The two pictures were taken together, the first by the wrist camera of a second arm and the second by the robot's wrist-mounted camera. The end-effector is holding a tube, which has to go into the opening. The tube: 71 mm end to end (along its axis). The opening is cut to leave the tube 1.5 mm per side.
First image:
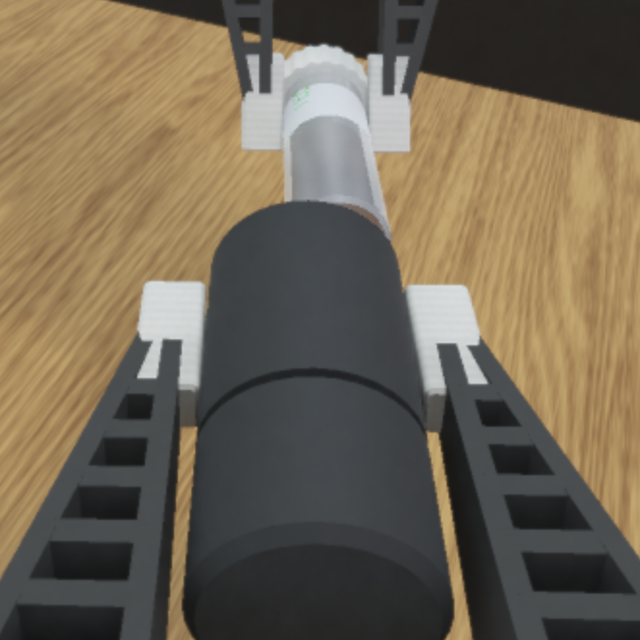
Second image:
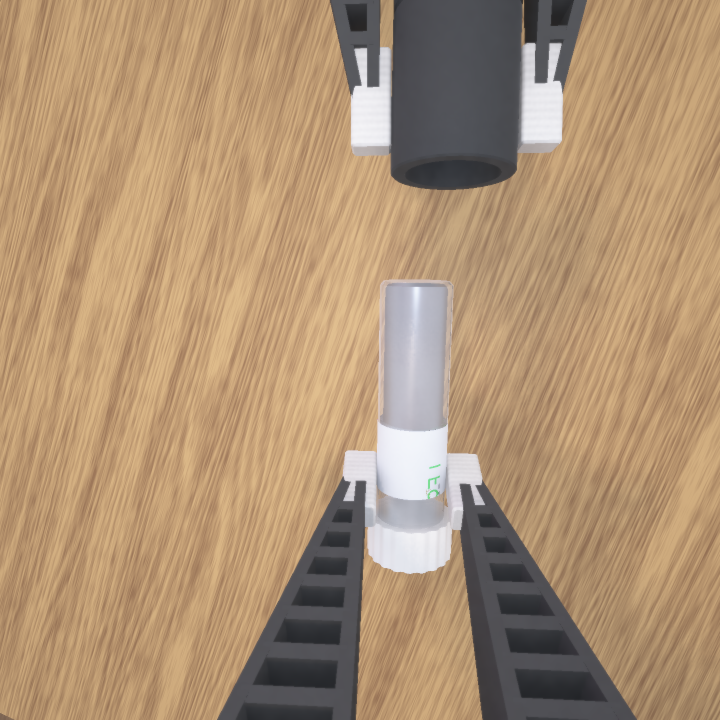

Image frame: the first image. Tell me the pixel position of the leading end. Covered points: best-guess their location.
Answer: (338, 245)

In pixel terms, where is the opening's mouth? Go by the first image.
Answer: (304, 276)

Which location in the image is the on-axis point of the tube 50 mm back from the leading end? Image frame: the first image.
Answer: (324, 127)

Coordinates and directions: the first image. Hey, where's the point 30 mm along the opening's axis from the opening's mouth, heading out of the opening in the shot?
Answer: (300, 163)

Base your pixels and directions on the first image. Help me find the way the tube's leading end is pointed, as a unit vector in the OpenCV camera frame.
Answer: [-0.06, 0.40, -0.92]

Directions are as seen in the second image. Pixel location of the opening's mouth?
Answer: (452, 174)

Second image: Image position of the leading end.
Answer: (416, 280)

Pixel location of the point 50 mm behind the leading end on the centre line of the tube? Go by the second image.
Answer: (411, 474)

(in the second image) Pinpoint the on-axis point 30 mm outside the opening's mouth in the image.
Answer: (448, 312)

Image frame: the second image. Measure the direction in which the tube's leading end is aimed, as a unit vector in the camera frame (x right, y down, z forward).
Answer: [0.01, -0.98, -0.19]

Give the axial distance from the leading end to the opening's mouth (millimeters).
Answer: 22.2 mm

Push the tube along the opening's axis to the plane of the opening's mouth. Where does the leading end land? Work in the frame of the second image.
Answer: (418, 187)

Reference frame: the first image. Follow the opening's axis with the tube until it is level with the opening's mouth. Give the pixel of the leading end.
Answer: (346, 335)

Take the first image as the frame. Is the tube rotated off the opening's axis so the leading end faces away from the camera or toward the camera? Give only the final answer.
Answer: toward

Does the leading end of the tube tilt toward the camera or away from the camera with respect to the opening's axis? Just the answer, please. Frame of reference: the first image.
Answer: toward

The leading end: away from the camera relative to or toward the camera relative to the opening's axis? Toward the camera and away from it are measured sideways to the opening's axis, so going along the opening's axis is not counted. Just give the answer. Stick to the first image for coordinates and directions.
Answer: away

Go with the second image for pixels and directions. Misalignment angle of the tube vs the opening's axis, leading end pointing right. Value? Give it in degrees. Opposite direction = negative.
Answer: 1
